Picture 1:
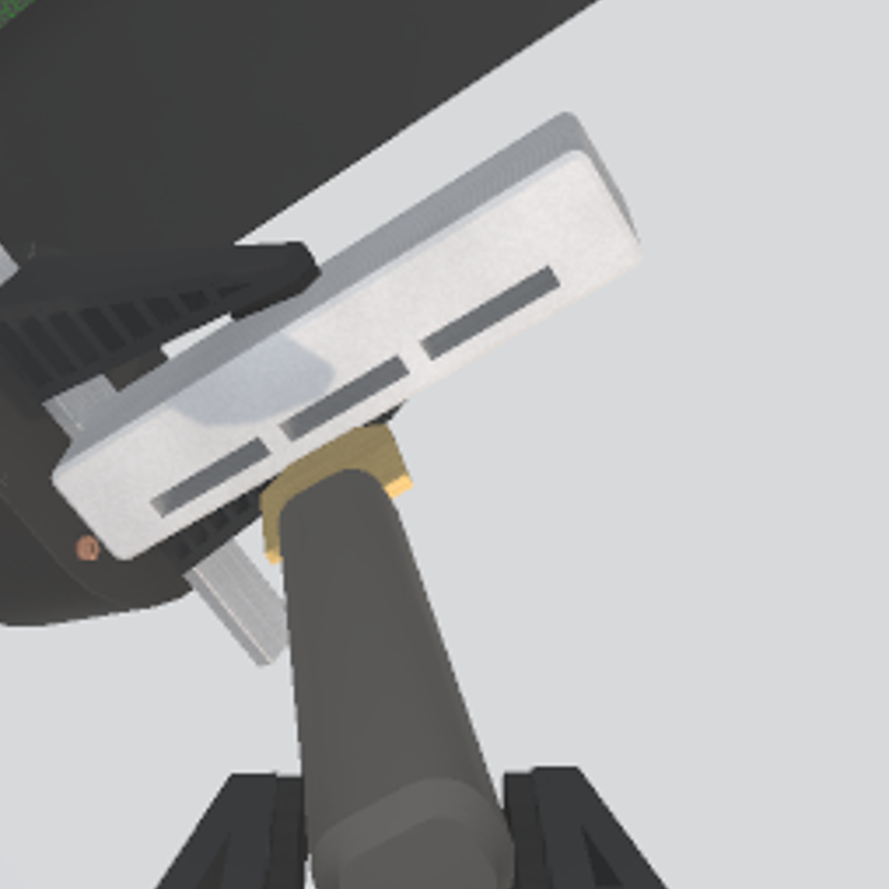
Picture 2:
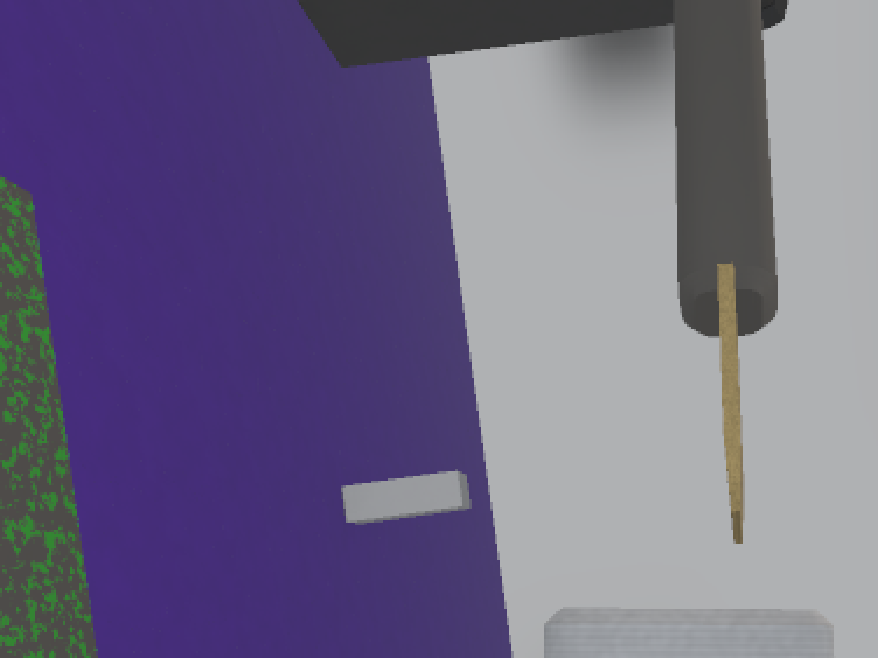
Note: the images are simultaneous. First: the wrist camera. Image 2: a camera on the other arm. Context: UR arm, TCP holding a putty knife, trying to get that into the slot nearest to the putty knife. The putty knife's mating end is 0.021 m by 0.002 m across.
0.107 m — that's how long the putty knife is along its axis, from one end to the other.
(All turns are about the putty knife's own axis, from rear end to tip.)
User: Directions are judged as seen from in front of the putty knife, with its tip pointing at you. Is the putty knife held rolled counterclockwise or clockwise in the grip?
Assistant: Clockwise

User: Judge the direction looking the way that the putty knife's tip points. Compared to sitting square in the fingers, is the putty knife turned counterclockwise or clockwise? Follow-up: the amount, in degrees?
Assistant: Counterclockwise, 27°

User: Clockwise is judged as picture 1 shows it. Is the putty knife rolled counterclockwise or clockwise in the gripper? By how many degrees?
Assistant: Counterclockwise, 27°
